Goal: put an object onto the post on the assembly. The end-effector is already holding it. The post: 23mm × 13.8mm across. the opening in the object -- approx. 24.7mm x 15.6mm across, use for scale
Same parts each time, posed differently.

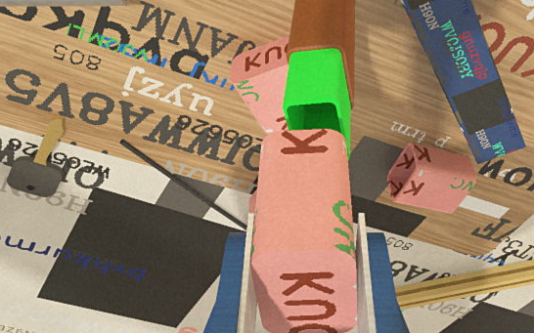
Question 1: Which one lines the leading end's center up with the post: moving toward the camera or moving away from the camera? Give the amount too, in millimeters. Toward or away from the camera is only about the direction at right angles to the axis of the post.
2 mm toward

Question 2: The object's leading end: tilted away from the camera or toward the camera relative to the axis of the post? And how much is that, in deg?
3° away
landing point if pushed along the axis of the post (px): (309, 137)
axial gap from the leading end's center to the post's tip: 12 mm

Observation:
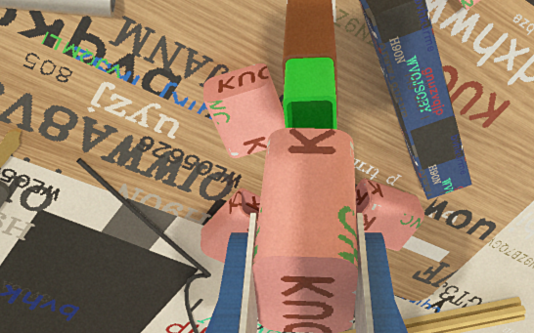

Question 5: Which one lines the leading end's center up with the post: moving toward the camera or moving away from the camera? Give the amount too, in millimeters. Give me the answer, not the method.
4 mm away

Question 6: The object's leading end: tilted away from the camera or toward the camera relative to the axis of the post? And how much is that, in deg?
8° toward
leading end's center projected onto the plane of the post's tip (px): (310, 118)
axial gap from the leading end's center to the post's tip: 20 mm

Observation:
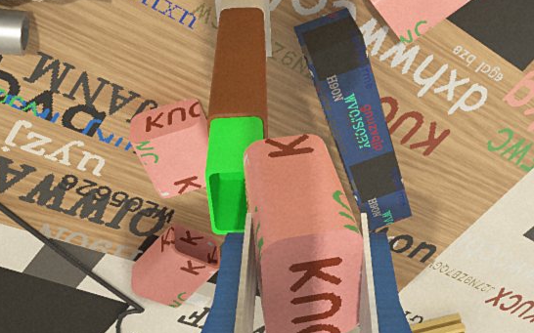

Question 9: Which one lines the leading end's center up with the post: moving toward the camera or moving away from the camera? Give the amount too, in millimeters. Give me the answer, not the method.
8 mm away

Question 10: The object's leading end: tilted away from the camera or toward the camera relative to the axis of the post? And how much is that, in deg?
6° away
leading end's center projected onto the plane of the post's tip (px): (285, 177)
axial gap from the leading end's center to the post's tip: 3 mm

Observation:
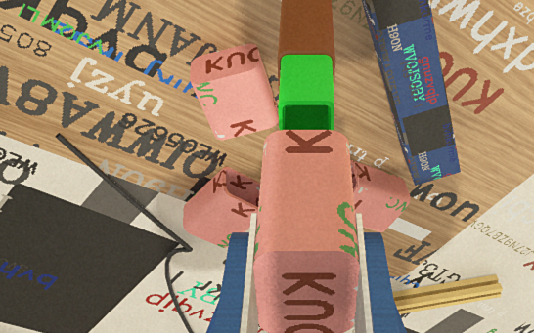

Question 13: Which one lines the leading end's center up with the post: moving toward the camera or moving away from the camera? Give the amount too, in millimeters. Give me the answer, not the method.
0 mm

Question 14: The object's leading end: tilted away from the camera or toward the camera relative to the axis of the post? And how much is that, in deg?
0°
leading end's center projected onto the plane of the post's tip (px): (306, 135)
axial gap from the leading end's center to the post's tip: 13 mm

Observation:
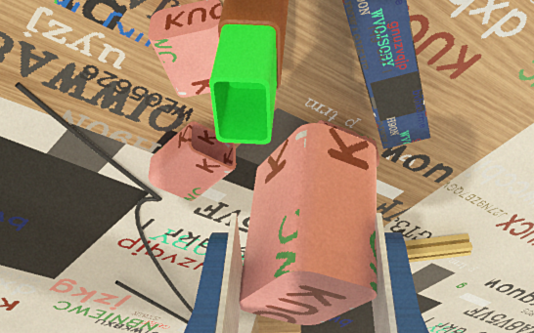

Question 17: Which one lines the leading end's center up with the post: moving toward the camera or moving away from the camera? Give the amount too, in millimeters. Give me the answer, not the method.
2 mm toward

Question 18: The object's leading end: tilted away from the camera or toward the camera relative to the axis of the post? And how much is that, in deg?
7° toward
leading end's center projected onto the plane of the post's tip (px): (315, 124)
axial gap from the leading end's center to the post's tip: 11 mm

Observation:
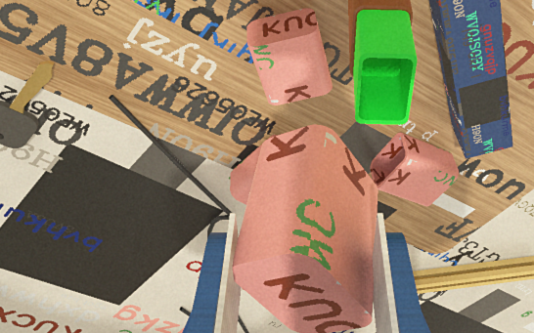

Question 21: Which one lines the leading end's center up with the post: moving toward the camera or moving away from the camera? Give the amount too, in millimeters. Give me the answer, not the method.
8 mm toward

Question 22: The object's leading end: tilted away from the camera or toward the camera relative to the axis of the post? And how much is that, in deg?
2° toward
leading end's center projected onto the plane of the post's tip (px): (322, 115)
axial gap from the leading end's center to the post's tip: 19 mm

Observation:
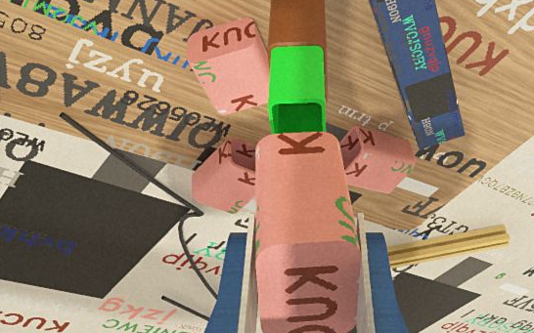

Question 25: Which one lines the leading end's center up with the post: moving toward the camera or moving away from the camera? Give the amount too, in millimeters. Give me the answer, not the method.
2 mm toward

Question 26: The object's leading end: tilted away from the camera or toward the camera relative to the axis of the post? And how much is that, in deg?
11° away
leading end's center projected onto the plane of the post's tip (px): (298, 136)
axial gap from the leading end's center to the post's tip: 13 mm

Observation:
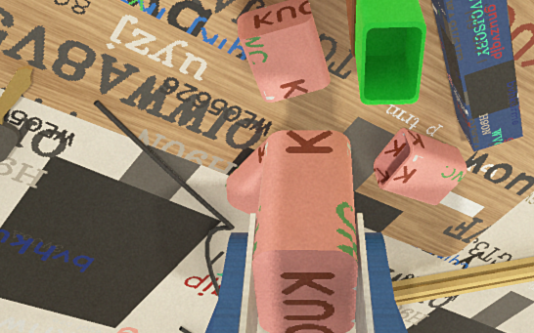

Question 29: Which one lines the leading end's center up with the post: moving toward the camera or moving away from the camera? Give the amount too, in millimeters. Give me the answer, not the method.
22 mm toward

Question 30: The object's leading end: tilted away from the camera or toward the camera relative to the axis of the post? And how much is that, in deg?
0°
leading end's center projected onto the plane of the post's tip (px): (308, 141)
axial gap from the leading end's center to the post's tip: 11 mm
